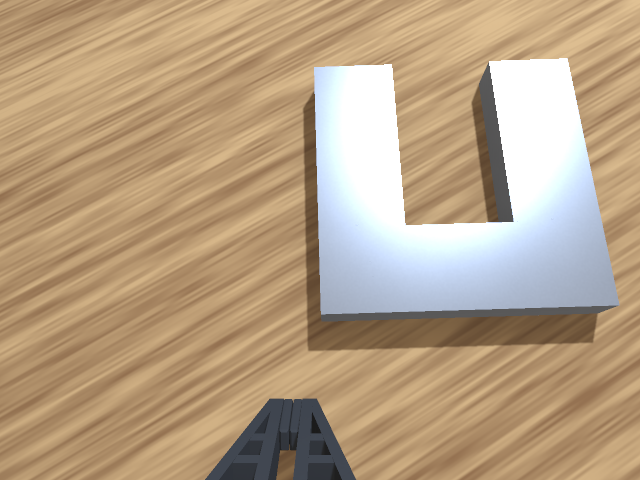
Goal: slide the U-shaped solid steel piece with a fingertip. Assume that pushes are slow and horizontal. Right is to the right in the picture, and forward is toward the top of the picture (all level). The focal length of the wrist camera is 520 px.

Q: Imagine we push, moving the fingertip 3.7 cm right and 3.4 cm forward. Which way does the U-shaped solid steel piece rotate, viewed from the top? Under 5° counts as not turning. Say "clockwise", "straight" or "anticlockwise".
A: straight
